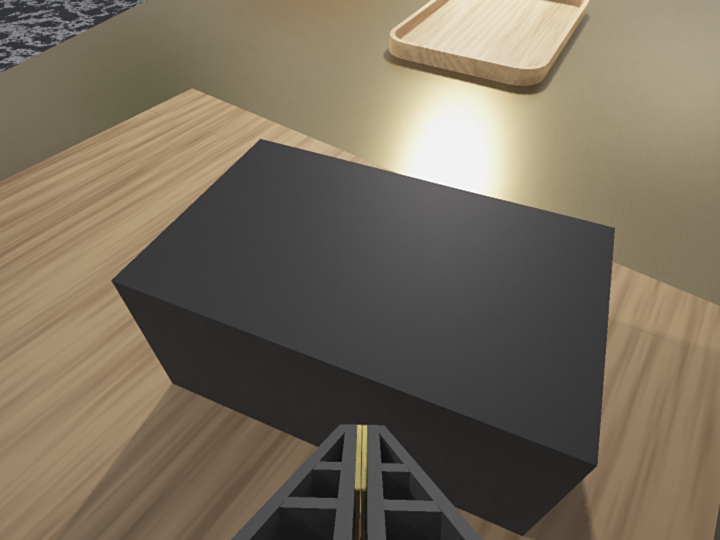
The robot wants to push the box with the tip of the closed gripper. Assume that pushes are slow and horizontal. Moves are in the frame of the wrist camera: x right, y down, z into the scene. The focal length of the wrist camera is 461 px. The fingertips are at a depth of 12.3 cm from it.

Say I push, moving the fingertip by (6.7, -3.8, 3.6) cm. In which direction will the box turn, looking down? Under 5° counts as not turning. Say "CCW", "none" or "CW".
CCW

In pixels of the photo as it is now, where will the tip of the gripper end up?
(554, 297)

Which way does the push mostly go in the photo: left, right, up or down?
right

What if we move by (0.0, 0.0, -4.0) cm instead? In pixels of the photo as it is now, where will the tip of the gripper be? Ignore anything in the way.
(362, 532)

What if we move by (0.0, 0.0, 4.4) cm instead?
(361, 401)

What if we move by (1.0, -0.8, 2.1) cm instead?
(392, 397)

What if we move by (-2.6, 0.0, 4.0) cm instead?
(287, 404)
